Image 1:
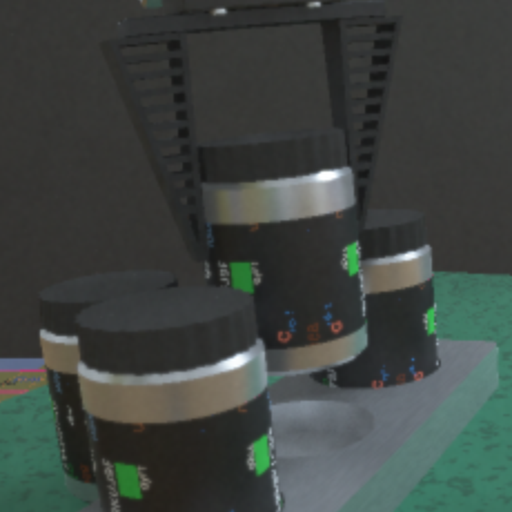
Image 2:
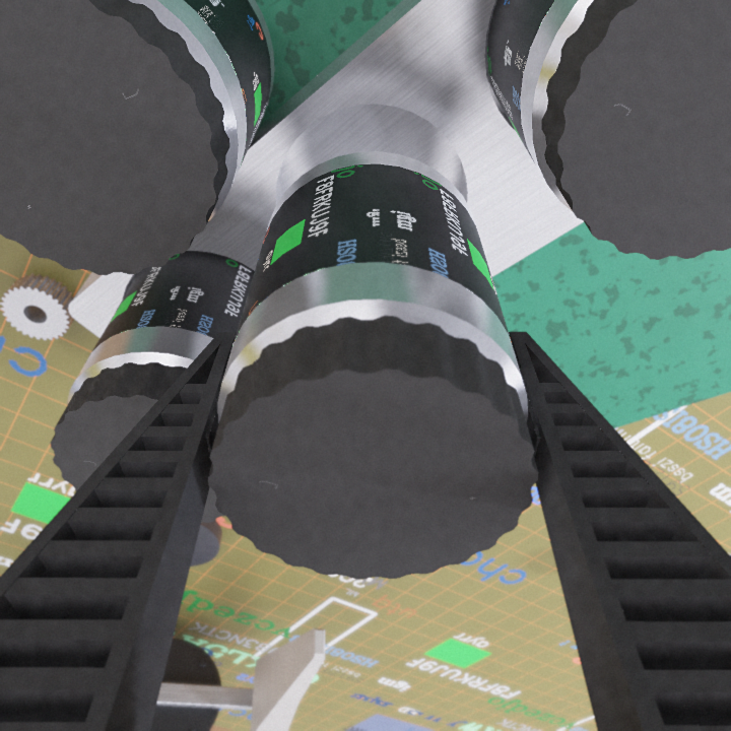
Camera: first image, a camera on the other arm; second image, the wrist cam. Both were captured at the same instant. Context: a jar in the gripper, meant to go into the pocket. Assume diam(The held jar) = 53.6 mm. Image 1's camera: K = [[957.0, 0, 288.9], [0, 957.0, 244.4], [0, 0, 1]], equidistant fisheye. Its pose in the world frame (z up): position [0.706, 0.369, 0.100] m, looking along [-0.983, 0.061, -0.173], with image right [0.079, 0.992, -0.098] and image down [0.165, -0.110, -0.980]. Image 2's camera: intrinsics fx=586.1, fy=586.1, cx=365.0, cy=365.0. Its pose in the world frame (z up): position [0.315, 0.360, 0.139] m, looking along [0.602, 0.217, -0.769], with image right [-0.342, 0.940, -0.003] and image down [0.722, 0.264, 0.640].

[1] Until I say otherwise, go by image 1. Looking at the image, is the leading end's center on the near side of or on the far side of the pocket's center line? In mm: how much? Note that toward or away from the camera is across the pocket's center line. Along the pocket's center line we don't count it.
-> near side, 0.5 mm
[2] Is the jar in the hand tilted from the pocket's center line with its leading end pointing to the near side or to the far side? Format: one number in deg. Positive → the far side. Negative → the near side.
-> 0.2
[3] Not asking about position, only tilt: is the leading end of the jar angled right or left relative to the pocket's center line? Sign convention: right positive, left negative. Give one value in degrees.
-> 0.2
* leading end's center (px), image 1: [291, 353]
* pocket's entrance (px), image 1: [298, 426]
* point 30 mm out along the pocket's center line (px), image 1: [290, 347]
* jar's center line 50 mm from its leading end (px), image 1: [276, 212]
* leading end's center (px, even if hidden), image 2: [372, 253]
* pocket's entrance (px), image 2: [371, 204]
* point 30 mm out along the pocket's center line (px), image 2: [372, 255]
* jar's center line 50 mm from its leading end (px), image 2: [372, 383]
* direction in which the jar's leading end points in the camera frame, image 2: [0.01, -0.64, 0.77]
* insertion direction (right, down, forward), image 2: [0.00, -0.64, 0.77]
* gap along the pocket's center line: 28.0 mm
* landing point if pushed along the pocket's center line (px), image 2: [371, 206]
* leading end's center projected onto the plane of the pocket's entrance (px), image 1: [299, 427]
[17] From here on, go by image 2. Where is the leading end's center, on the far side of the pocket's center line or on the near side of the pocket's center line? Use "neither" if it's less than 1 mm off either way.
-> neither
